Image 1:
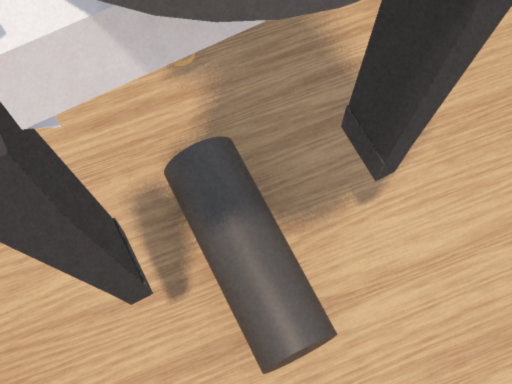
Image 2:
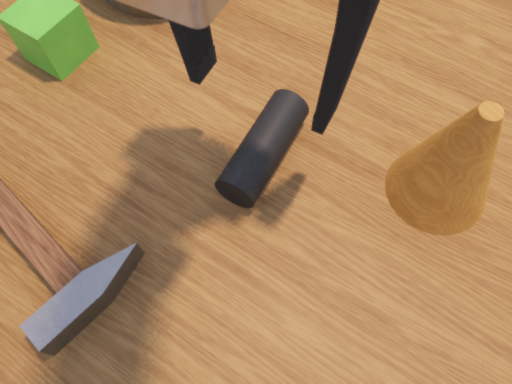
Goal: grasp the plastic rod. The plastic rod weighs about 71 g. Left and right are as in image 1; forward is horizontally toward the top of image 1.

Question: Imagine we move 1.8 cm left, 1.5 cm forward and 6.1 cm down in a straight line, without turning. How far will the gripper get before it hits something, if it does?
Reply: All the way
